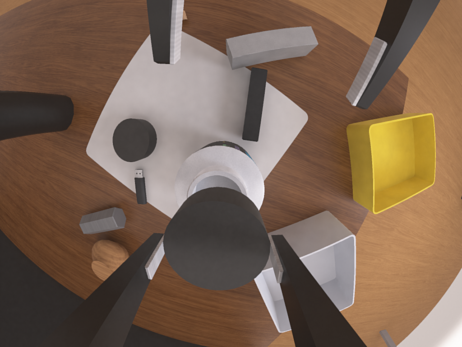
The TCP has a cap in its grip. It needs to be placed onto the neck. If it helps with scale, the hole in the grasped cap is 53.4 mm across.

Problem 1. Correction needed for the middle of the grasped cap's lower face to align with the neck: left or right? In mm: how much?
Left, 5 mm
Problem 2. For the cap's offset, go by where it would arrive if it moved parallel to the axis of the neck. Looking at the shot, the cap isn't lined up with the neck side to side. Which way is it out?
Right
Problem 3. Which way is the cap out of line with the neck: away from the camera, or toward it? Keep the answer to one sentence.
It is out of line away from the camera.
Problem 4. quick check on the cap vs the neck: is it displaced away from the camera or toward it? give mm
away from the camera, 5 mm
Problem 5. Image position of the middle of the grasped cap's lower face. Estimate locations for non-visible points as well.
[218, 229]
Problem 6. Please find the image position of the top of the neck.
[217, 200]
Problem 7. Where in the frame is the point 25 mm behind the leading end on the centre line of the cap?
[215, 250]
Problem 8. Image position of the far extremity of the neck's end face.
[213, 226]
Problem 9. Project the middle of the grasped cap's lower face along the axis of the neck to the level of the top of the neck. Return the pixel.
[221, 206]
